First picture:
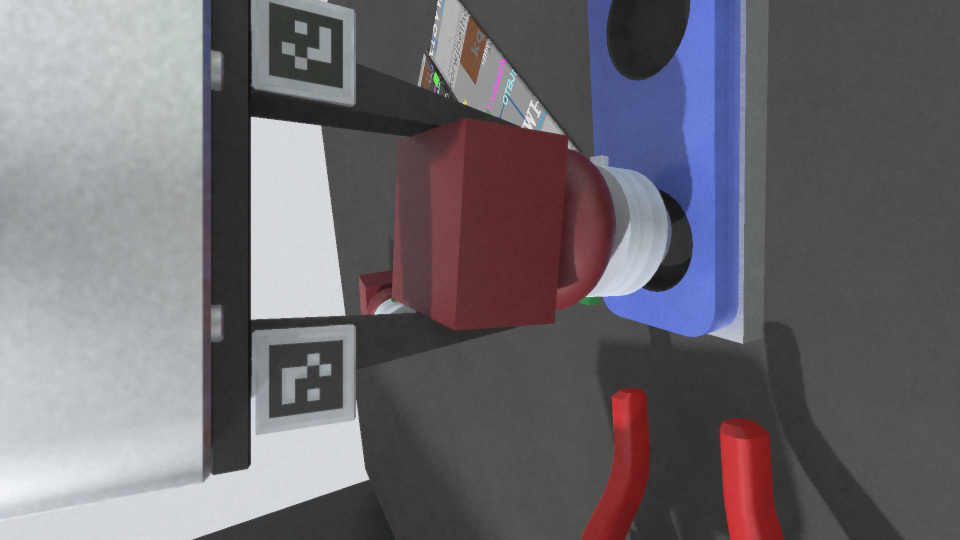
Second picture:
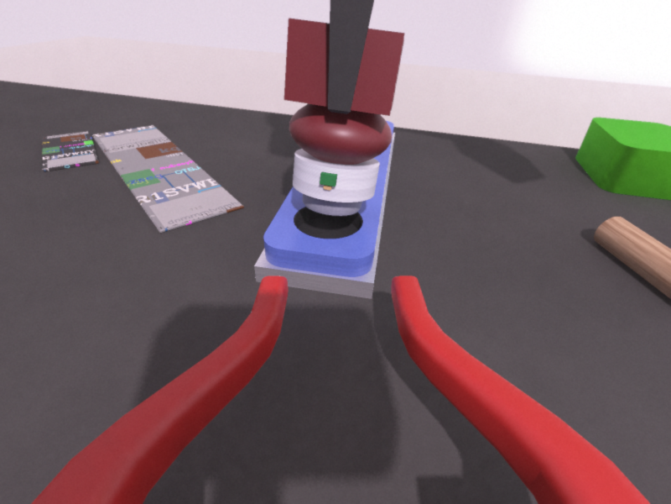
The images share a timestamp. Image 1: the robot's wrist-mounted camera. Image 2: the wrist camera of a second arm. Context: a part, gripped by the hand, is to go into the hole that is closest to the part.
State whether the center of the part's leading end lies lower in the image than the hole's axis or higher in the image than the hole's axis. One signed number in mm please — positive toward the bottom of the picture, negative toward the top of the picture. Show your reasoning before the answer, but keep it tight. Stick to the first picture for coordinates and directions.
Tip at (635, 234), hole at (649, 240)
Gap along the axis ≈ 5.6 mm
Pushed straight in, it lands at (651, 231)
Its miss has a component of 8.7 px toward the top of the picture
Scale that way ≈ 3.64 px/mm
Offset = 8.7 / 3.64 = 2.4 mm
Answer: -2.4
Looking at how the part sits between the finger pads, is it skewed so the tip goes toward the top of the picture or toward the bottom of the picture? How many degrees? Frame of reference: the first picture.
0°
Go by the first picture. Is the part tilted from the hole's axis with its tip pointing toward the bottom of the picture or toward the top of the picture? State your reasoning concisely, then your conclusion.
Tip at (635, 234)
50 mm back along its center line: (472, 225)
If it were straight, that would be at (467, 261)
The difference has a component of 33.8 px toward the top of the picture
At about 4.5 px/mm, that's 33.8 / 4.5 = 7.5 mm
Its tail end leans asin(7.5 / 50) = 9° that way, so its tip points toward the bottom of the picture
Answer: down
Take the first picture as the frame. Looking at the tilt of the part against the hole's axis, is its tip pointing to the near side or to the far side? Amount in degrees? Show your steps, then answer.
If it were straight, the part would be seen about 47° from end-on
It's seen about 43° from end-on
Its tail end leans 47 - 43 = 4° to the near side, so its tip points to the far side
Answer: far side, 4°
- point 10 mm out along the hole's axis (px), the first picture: (621, 245)
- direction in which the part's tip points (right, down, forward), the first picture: [0.87, 0.00, 0.49]
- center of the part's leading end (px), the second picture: (331, 204)
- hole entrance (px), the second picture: (328, 219)
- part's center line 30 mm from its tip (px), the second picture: (341, 129)
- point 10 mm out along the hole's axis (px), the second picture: (329, 197)
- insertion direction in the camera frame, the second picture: [-0.04, 0.81, 0.59]
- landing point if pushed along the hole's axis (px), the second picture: (331, 216)
